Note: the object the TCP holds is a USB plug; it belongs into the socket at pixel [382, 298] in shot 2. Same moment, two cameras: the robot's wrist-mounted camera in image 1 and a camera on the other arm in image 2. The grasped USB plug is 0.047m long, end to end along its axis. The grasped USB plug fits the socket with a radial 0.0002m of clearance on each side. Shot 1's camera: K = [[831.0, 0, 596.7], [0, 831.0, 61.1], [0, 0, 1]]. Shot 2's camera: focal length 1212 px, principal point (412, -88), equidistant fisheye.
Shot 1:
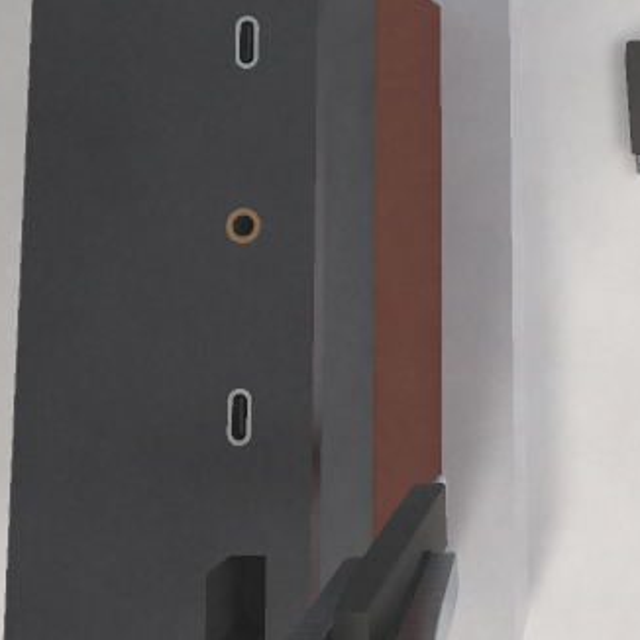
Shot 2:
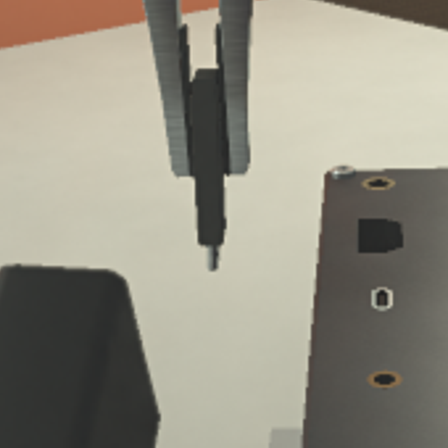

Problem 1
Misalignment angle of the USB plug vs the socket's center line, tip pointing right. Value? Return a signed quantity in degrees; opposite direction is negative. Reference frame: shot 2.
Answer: -1
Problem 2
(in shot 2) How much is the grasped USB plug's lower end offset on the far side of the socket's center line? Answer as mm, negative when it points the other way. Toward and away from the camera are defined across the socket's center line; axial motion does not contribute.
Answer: 17
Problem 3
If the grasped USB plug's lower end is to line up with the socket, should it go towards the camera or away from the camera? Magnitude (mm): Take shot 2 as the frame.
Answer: Towards, 17 mm
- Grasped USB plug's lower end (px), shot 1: (440, 497)
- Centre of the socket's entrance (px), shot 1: (239, 417)
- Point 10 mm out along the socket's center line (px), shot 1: (213, 435)
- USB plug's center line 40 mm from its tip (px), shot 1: (368, 619)
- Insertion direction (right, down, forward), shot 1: [0.04, 0.09, 1.00]
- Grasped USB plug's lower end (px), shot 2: (213, 264)
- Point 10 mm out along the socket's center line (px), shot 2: (381, 258)
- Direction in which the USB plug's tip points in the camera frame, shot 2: [-0.01, 0.99, 0.16]
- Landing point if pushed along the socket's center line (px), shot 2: (214, 274)
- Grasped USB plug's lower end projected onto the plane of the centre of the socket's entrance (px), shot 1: (443, 491)
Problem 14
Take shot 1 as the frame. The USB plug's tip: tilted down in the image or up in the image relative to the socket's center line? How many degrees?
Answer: Down, 1 deg
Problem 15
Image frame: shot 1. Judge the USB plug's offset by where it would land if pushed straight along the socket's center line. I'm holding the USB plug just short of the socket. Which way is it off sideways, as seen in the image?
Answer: Right.
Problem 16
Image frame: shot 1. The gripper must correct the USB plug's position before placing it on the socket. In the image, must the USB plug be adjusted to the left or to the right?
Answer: To the left
